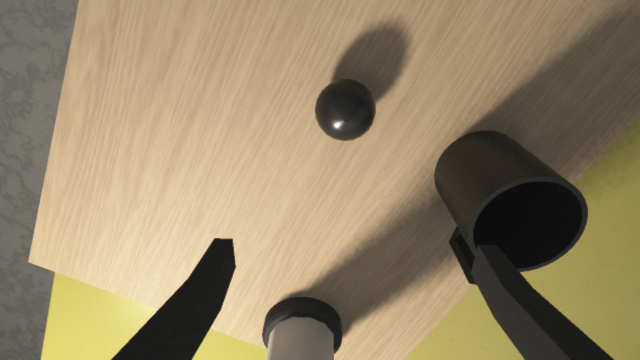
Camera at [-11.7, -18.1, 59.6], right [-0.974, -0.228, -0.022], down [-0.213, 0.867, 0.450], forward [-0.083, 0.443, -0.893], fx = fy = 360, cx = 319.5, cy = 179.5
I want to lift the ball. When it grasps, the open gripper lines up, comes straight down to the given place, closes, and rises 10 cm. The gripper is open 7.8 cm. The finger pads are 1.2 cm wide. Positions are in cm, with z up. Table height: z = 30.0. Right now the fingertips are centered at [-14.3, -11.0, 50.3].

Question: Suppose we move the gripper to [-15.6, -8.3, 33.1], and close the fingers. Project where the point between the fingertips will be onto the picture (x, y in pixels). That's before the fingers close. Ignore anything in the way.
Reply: [346, 146]

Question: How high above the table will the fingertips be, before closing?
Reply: 3.1 cm

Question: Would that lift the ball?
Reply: No
